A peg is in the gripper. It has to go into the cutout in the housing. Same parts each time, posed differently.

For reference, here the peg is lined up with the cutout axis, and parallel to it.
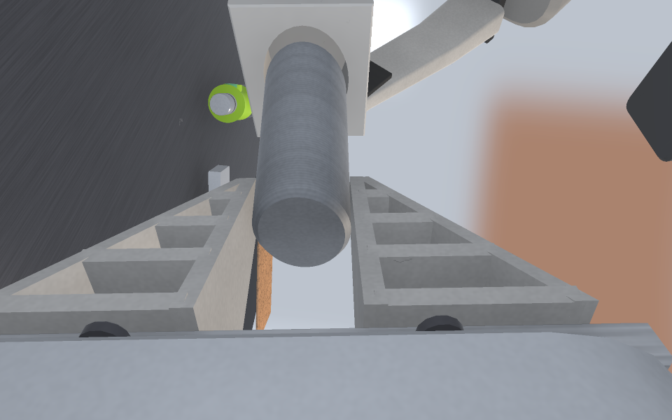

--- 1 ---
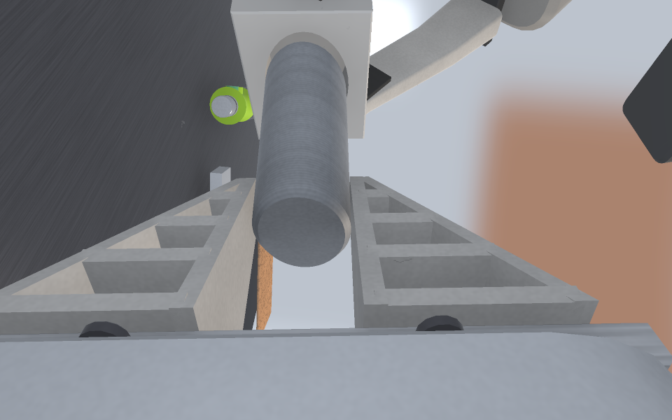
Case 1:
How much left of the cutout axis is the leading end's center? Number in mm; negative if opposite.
0.2
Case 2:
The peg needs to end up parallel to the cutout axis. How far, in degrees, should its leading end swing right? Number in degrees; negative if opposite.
0
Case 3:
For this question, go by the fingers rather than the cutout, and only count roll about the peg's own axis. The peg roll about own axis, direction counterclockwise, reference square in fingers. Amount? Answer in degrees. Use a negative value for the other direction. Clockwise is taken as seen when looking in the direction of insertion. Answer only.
0
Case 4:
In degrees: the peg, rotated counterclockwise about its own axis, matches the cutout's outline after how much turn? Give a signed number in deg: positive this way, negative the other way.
0
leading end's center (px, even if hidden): [306, 90]
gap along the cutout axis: 4.1 mm

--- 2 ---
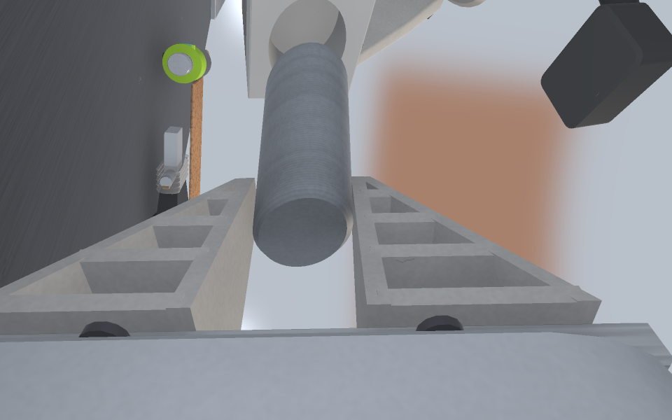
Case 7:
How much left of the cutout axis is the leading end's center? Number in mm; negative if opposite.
1.8
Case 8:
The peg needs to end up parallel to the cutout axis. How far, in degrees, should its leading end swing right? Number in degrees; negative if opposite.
-7
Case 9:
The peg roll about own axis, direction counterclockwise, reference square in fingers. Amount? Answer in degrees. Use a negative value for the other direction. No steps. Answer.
-13
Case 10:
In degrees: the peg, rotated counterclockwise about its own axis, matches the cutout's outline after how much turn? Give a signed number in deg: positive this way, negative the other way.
3
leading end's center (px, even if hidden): [306, 90]
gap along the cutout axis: 18.4 mm

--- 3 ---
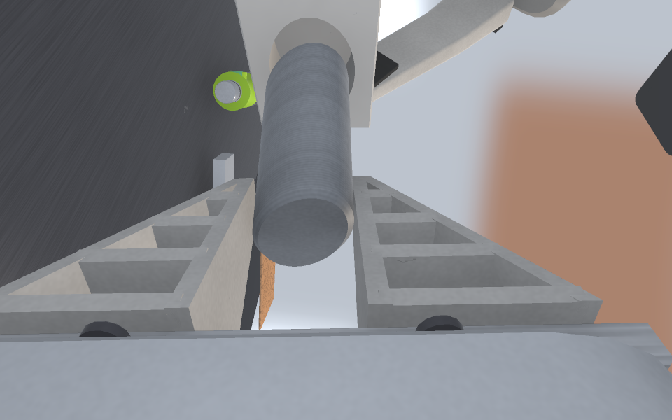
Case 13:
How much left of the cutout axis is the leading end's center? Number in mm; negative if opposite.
1.3
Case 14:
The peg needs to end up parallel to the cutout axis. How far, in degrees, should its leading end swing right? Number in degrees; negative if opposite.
1
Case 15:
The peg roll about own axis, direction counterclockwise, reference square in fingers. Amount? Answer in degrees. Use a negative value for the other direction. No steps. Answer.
-16
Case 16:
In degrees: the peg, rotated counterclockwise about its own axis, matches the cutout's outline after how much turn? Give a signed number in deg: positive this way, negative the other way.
16
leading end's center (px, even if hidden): [306, 90]
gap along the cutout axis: 4.3 mm

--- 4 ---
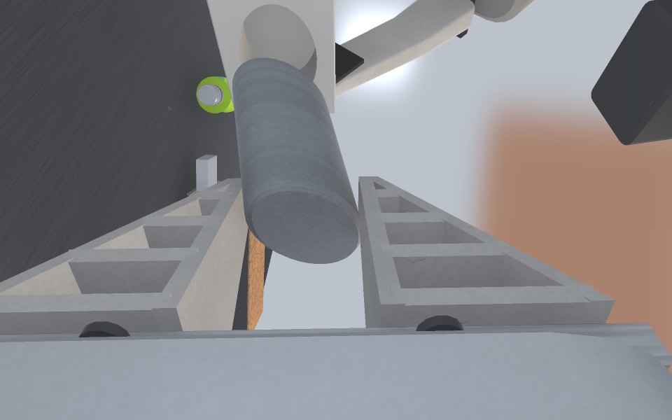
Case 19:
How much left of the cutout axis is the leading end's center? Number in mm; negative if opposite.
-2.0
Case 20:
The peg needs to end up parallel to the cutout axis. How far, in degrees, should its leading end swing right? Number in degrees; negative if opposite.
10
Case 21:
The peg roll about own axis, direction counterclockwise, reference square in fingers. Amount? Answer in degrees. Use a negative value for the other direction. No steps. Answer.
30
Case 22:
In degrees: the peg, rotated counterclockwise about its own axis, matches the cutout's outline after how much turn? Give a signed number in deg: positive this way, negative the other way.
-30
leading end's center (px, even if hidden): [282, 102]
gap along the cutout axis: 16.7 mm

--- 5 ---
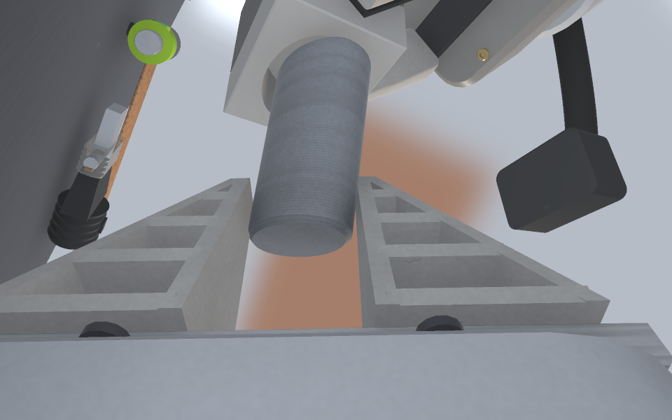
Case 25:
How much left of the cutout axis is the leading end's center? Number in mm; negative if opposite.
-3.6
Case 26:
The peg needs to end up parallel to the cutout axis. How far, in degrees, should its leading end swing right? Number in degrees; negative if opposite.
-5
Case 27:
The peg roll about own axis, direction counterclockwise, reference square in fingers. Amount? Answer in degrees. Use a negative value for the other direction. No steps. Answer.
-26
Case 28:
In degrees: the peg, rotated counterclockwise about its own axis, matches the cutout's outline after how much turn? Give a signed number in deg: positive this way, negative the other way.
-1
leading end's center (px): [322, 74]
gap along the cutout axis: 3.2 mm

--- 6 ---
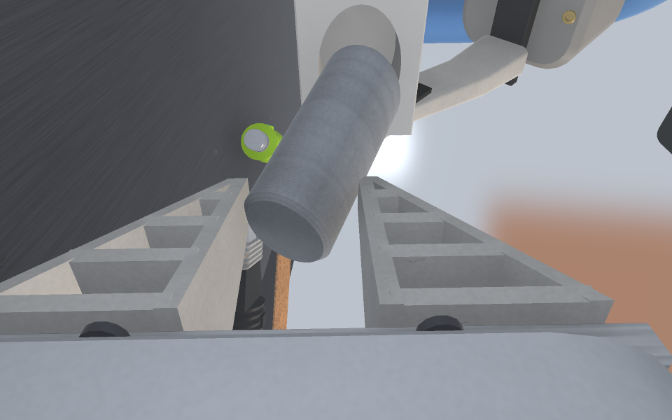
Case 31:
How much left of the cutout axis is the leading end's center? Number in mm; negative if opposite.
0.0
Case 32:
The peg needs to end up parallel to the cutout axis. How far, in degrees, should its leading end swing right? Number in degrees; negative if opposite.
-26
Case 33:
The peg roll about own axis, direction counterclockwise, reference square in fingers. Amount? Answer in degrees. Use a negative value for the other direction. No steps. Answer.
-6
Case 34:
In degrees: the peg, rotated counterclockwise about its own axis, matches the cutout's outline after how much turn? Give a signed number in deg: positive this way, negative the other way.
10
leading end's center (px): [361, 90]
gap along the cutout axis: 10.2 mm
